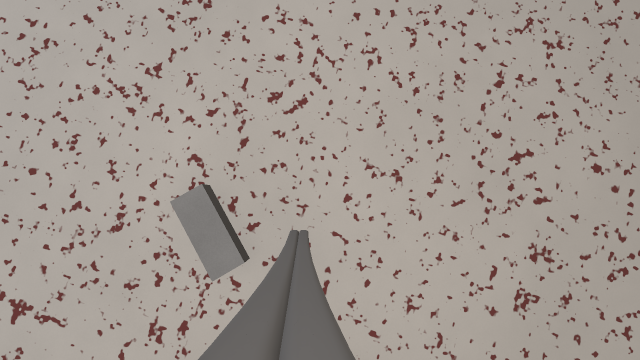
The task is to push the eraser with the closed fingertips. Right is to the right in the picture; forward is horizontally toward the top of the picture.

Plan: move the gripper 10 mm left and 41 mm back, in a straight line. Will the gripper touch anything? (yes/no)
no
